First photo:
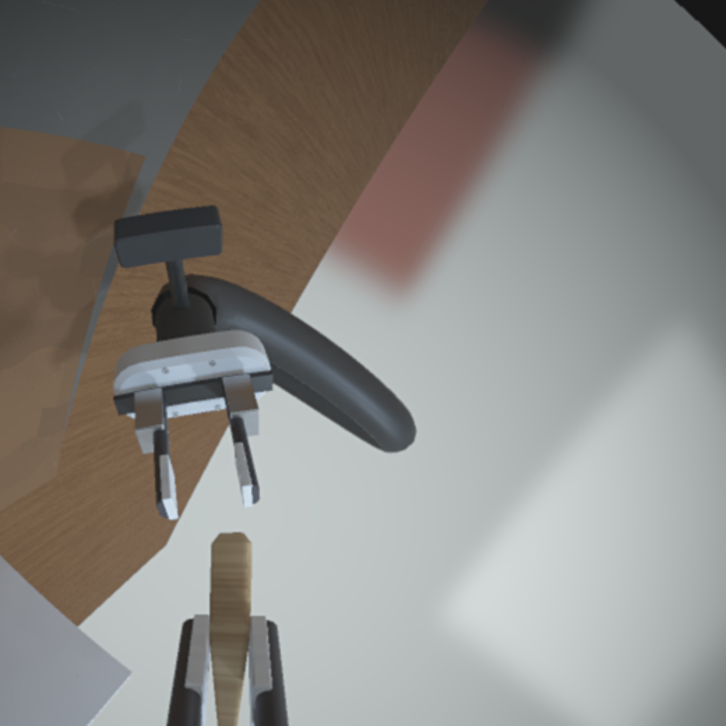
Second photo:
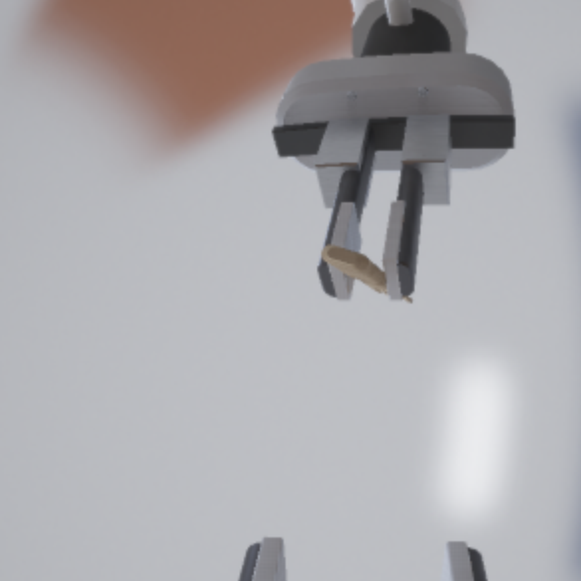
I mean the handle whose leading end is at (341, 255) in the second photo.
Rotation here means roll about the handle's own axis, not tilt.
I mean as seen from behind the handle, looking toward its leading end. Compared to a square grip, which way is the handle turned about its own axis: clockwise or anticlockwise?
Anticlockwise
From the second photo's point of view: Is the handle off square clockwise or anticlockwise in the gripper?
Clockwise
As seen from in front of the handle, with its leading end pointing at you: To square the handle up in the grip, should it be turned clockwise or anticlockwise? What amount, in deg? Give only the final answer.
Anticlockwise, 18°
